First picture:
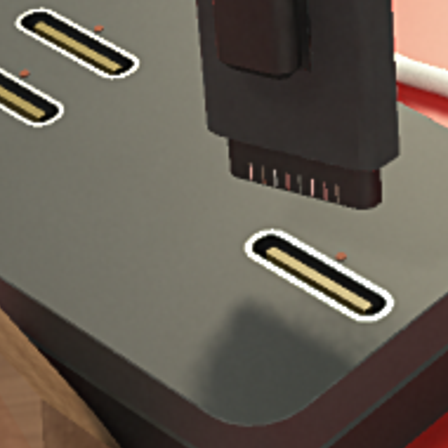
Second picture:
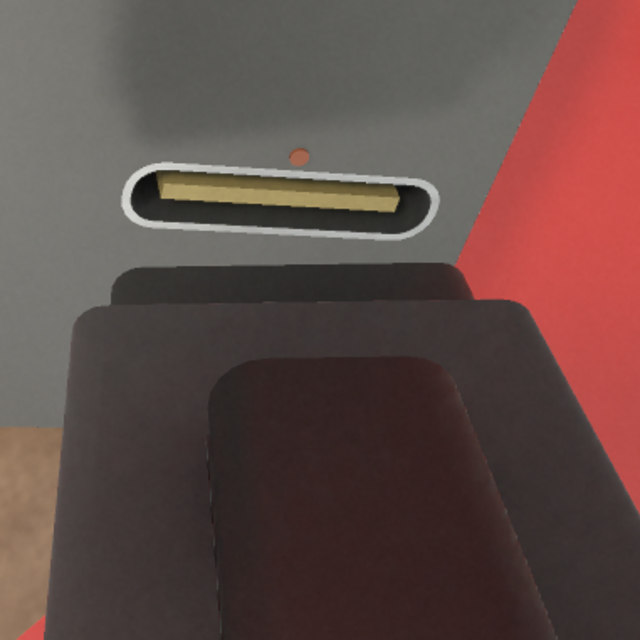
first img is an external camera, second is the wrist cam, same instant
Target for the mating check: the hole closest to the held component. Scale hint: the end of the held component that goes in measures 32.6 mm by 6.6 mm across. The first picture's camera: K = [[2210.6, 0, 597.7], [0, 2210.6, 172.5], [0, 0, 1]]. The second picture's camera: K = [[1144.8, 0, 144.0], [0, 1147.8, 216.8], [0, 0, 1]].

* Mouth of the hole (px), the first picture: (317, 274)
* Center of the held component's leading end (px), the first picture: (305, 186)
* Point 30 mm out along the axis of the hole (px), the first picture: (302, 151)
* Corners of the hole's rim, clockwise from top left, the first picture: (244, 248), (270, 229), (394, 301), (368, 322)
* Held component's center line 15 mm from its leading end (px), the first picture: (300, 113)
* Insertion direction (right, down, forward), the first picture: [0.01, 0.77, 0.64]
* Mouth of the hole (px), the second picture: (283, 202)
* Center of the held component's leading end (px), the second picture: (288, 294)
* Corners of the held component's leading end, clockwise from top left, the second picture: (111, 266), (468, 260), (460, 321), (113, 326)
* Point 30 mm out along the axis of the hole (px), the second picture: (356, 426)
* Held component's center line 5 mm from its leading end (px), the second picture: (294, 324)
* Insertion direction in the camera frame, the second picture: [-0.12, -0.65, 0.75]
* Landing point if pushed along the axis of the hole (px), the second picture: (252, 176)
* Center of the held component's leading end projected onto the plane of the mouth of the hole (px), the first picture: (314, 256)

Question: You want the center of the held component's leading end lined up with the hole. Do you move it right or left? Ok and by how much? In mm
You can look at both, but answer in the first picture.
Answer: 0 mm

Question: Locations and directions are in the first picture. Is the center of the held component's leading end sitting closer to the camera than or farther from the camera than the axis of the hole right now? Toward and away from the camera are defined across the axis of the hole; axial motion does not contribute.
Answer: Farther

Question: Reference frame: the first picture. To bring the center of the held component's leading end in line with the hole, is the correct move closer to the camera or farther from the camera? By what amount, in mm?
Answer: 5 mm closer

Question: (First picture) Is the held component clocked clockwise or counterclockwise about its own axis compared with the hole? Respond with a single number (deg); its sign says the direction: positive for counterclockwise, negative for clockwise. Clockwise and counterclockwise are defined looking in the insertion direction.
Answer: 10

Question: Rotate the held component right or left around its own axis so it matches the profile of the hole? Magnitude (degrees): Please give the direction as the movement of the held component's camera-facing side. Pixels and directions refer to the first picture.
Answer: 10° left

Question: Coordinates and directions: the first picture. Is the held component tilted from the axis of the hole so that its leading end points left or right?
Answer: Left

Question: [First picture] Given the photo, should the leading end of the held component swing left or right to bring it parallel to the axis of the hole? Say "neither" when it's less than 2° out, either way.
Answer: Right

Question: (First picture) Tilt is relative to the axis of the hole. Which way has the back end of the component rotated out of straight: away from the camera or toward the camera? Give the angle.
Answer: Away from the camera, 14°

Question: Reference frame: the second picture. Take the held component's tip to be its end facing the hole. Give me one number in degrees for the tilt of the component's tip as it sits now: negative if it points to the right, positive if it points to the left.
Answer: -2°

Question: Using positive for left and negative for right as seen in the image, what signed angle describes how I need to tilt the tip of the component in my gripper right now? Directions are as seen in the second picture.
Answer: 2°

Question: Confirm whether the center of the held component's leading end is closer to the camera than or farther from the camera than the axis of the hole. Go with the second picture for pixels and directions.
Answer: Closer

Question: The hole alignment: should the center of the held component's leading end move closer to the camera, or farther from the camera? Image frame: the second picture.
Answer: Farther
